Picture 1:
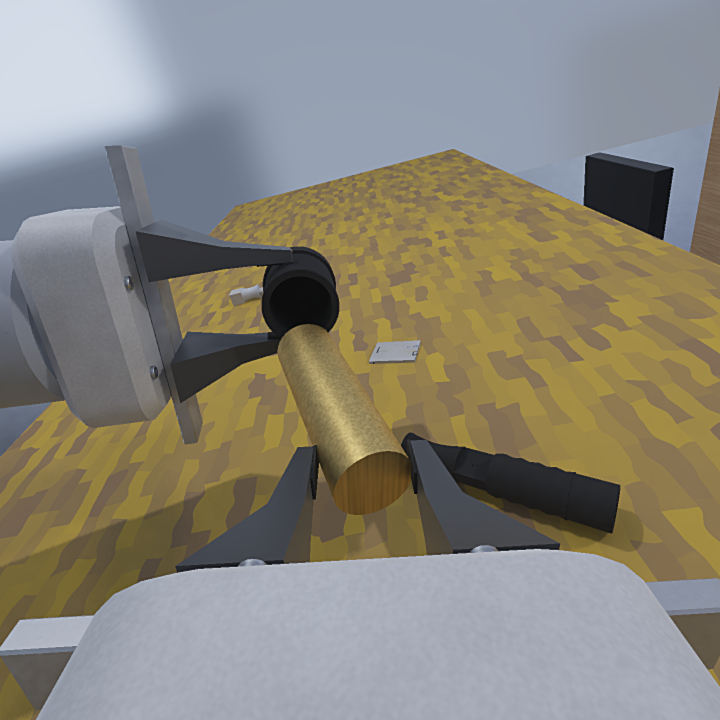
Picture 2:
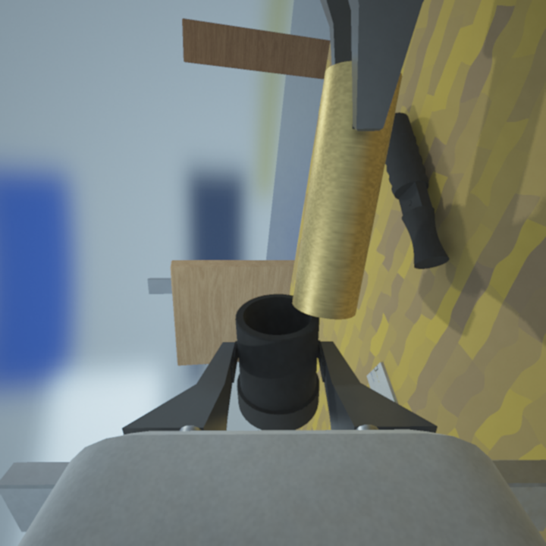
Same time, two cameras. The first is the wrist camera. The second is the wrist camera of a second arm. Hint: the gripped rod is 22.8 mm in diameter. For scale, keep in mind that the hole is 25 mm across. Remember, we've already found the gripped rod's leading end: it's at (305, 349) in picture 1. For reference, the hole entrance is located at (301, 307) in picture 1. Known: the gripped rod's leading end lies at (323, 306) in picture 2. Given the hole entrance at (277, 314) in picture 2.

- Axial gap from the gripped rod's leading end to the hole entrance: 2.9 mm
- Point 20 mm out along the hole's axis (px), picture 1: (302, 324)
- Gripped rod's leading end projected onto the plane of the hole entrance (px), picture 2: (323, 313)
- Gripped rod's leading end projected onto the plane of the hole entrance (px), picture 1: (305, 346)
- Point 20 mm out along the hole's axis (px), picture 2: (276, 264)
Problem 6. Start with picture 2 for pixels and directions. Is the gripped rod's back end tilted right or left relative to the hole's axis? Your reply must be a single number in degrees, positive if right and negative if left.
7
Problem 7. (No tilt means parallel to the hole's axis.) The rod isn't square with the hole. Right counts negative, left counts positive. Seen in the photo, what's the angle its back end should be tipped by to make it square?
7°
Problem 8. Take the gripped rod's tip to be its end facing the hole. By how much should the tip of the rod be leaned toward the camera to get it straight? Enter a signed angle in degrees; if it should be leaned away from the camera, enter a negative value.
-12°
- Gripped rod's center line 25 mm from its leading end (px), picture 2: (335, 238)
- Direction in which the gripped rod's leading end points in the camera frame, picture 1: [-0.35, -0.50, 0.80]
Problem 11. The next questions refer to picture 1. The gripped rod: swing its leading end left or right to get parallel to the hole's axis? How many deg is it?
12 degrees right
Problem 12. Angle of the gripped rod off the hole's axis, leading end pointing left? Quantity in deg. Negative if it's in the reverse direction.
12
